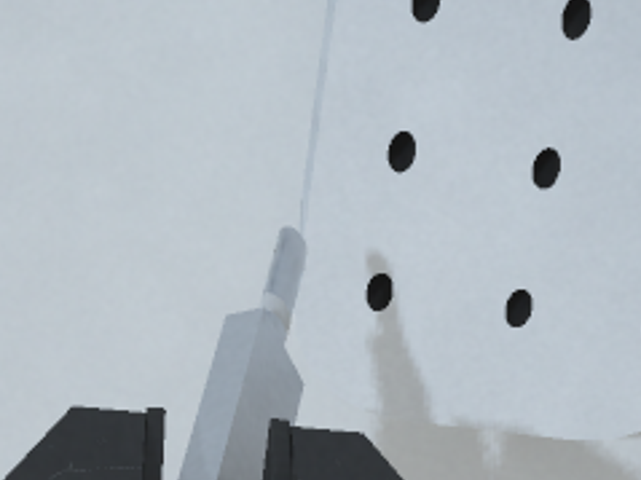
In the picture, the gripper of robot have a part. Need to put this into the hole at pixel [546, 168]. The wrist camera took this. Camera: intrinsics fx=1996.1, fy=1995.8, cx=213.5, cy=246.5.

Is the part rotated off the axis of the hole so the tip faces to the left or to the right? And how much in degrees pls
right, 9°
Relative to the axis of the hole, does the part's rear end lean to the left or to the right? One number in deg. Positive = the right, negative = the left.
-9
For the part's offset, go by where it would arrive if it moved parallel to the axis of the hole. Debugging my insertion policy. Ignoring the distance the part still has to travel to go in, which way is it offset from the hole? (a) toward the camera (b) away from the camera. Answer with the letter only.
a
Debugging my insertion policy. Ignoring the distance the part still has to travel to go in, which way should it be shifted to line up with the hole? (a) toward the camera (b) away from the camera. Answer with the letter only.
b
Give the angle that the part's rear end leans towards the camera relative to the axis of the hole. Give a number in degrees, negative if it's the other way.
-10
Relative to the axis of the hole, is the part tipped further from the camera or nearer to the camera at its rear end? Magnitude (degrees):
further, 10°
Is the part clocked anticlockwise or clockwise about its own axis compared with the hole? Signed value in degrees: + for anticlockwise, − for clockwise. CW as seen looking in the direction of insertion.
28
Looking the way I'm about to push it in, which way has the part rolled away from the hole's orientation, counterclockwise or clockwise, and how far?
Counterclockwise, 28°.
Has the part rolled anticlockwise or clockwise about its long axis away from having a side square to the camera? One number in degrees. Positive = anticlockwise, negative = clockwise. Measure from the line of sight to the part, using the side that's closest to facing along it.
34
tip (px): x=293, y=242
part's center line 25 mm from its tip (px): x=238, y=450
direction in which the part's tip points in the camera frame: [0.19, -0.63, 0.76]
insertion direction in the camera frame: [0.06, -0.47, 0.88]
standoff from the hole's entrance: 26.0 mm
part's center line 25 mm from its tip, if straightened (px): x=284, y=402
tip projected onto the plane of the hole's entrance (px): x=301, y=115
